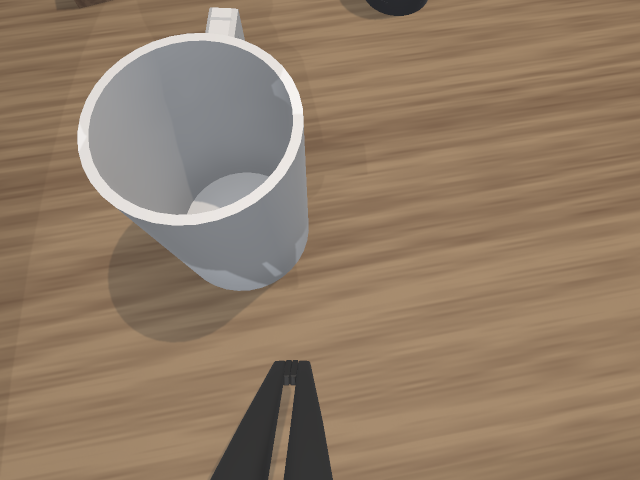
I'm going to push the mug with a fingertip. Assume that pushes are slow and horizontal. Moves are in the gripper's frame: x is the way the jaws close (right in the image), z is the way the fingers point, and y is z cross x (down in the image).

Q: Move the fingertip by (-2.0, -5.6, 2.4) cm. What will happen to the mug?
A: It slides along with almost no turn.

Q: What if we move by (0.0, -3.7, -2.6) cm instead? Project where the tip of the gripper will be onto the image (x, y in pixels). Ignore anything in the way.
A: (287, 291)

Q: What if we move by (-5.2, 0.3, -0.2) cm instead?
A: (169, 373)

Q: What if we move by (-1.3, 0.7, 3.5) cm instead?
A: (270, 351)

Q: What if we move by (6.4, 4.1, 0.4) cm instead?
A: (437, 448)

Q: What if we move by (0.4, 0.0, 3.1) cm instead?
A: (304, 338)

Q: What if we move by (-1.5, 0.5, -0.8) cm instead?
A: (254, 383)

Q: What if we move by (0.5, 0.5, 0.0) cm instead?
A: (305, 375)
